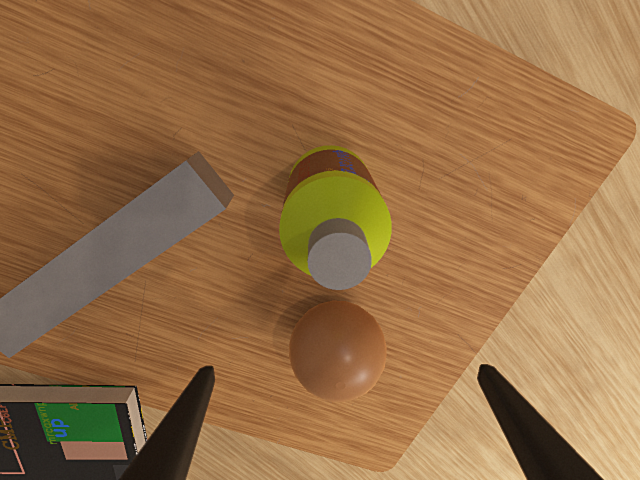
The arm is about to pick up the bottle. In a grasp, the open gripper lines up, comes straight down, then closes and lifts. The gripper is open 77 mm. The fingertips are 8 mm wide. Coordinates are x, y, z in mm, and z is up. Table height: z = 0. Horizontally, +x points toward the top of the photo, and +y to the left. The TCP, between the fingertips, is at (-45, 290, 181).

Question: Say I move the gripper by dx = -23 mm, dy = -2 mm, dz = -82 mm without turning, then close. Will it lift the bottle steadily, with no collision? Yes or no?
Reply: No

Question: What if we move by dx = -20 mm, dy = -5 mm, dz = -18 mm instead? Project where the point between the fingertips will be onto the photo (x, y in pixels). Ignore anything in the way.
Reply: (354, 380)

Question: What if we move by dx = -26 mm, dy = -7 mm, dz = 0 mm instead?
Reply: (366, 436)

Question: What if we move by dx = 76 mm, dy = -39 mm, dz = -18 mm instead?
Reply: (503, 91)
